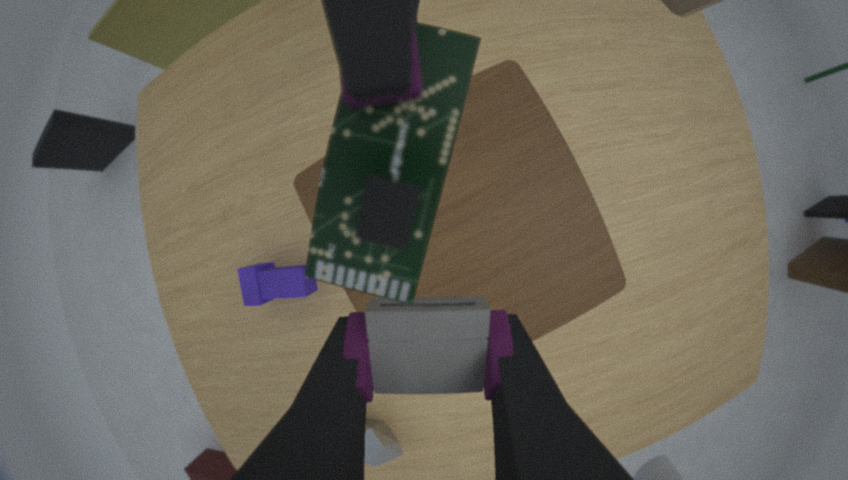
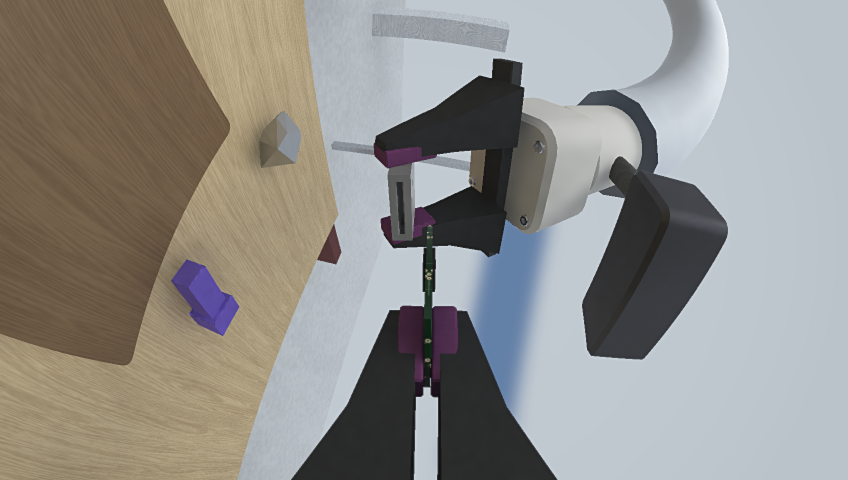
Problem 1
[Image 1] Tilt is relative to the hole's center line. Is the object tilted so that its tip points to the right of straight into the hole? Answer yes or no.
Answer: no

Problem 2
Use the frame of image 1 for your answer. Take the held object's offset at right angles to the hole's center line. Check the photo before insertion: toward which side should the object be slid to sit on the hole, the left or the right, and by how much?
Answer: The right, 13.7 mm

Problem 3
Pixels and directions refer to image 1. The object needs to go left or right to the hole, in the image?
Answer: Right

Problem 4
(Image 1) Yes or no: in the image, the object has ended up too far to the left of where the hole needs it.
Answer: Yes

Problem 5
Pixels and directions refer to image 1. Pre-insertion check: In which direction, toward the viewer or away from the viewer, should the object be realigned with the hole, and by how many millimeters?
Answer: Away from the viewer, 8.4 mm

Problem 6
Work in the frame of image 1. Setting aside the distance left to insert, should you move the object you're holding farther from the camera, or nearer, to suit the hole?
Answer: Farther

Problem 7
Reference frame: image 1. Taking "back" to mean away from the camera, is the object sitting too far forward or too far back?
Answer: too far forward
